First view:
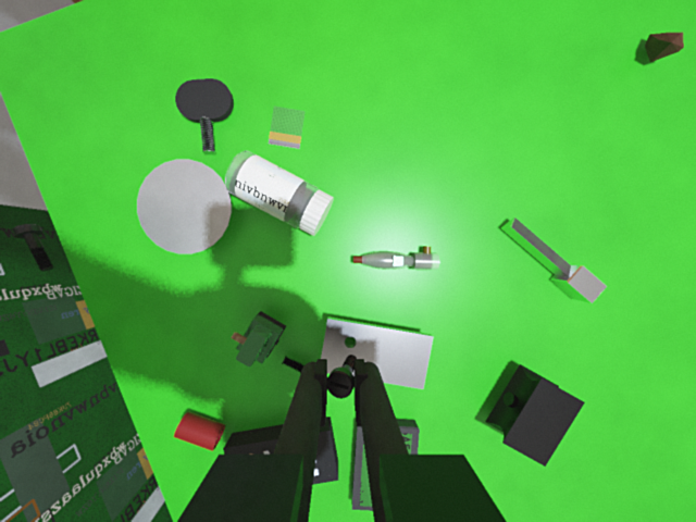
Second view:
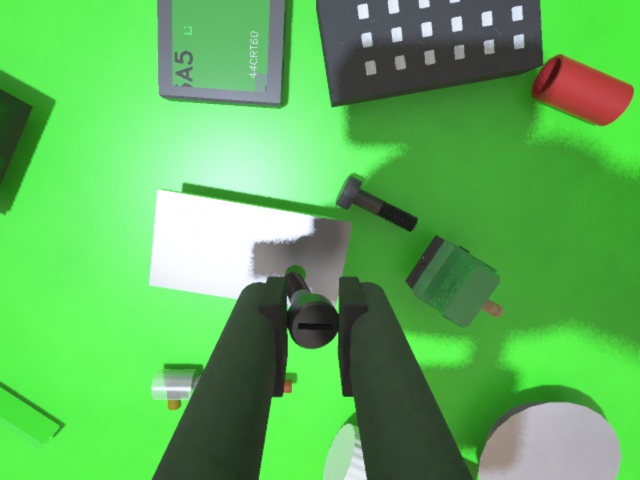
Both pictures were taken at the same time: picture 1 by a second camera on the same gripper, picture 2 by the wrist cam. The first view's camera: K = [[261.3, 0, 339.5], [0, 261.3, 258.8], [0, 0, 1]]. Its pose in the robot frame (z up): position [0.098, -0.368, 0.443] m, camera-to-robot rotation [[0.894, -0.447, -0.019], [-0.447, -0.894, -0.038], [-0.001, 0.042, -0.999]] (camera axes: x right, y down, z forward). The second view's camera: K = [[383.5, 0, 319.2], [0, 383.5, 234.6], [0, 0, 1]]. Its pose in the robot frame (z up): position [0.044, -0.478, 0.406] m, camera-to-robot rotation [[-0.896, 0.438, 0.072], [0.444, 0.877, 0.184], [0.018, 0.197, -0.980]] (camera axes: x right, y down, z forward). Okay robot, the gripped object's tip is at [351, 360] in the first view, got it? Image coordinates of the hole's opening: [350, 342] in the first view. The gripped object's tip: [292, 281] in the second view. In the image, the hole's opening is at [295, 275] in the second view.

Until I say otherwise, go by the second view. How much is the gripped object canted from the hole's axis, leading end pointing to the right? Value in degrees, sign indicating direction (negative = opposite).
-13.4

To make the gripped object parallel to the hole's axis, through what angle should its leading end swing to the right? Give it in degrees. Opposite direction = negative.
13.4

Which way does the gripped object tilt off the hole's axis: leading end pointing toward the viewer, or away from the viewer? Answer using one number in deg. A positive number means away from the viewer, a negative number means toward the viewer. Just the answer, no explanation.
-0.6

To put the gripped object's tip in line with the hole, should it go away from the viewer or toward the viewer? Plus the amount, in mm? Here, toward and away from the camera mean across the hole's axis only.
4.4 mm away

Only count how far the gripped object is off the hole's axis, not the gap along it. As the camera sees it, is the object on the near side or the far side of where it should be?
the near side
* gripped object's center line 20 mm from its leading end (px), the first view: [345, 372]
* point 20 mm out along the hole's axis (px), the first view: [351, 352]
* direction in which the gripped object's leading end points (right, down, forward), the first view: [0.23, 0.00, 0.97]
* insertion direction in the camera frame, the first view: [0.00, -0.04, 1.00]
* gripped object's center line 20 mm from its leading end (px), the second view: [303, 302]
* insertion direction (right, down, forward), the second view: [-0.02, -0.20, 0.98]
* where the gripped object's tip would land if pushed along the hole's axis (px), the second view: [294, 265]
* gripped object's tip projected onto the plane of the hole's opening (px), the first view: [350, 348]

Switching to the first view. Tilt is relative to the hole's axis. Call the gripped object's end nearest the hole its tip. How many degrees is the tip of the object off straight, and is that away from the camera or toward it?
4.1°, away from the camera

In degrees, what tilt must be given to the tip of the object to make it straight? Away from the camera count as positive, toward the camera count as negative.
-4.1°
